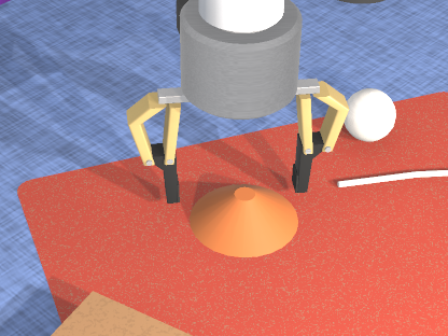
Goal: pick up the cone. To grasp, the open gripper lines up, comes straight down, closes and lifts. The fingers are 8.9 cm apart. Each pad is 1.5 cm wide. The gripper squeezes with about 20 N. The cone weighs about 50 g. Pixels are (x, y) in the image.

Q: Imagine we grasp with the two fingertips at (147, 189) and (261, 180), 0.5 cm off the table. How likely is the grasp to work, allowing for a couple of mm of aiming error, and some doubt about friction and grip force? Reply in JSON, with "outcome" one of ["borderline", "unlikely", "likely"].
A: {"outcome": "unlikely"}
